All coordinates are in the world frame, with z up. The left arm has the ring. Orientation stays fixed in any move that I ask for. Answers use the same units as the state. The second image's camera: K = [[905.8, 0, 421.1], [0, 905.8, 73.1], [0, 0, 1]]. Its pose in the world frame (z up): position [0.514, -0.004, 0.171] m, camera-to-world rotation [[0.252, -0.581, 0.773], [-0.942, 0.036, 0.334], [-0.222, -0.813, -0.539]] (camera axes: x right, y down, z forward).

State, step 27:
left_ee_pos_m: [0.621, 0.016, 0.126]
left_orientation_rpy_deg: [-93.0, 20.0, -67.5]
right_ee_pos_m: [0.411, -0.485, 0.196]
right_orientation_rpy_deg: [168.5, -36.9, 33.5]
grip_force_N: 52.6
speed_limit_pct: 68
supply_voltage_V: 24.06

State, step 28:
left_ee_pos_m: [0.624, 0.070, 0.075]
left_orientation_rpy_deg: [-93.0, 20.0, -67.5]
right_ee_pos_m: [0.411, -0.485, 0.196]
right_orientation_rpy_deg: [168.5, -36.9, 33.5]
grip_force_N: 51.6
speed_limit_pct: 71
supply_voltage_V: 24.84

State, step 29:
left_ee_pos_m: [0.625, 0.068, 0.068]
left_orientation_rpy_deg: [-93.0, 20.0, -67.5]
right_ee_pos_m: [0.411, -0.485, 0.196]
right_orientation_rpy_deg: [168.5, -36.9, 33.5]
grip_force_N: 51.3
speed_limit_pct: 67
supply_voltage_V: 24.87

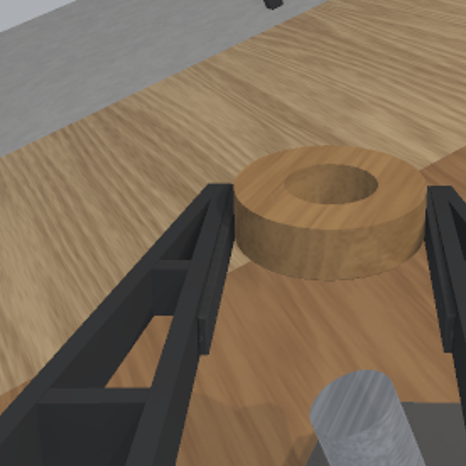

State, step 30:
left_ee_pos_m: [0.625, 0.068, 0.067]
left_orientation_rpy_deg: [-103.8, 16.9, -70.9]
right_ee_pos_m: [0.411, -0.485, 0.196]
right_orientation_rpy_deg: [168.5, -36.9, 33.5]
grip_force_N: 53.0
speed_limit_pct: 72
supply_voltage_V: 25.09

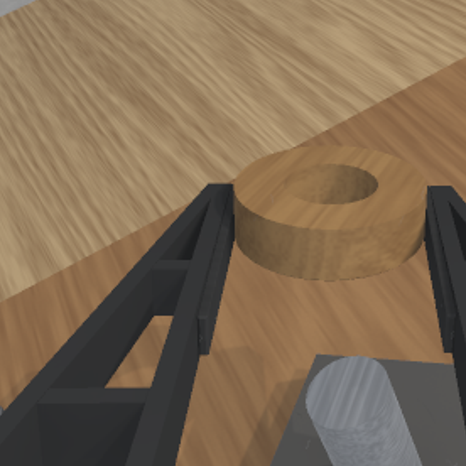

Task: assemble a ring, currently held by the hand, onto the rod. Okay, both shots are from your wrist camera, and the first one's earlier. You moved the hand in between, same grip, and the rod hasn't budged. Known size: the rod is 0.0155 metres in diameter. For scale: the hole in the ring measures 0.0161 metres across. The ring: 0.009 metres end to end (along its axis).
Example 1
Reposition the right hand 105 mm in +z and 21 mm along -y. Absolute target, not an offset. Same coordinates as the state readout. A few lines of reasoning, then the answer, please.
Now at [0.411, -0.485, 0.196]
Move by [0.000, -0.021, 0.105]
x: 0.411 + 0.000 = 0.411
y: -0.485 - 0.021 = -0.506
z: 0.196 + 0.105 = 0.301
Answer: [0.411, -0.506, 0.301]
